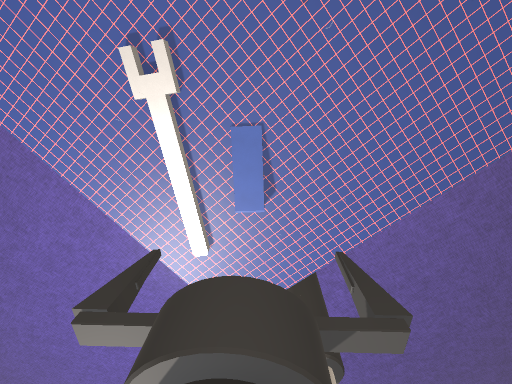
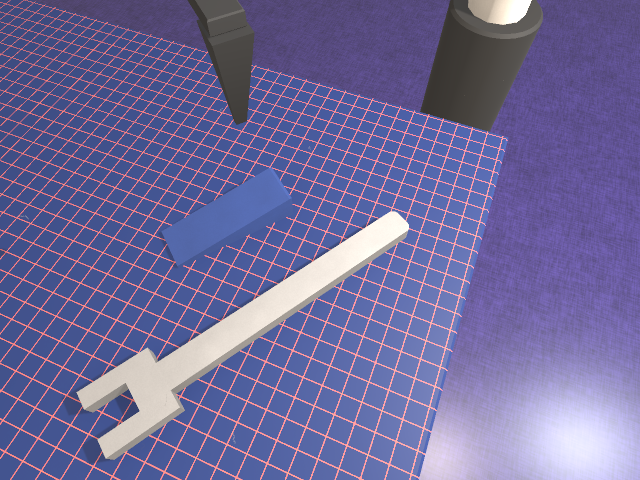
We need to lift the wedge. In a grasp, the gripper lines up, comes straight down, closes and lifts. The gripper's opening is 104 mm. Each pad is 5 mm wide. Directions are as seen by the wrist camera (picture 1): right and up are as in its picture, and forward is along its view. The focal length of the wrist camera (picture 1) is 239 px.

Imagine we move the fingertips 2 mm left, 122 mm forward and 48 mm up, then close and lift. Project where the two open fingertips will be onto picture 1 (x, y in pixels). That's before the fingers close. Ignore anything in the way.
(202, 181) and (296, 181)

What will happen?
It's held firmly, and lifts cleanly.
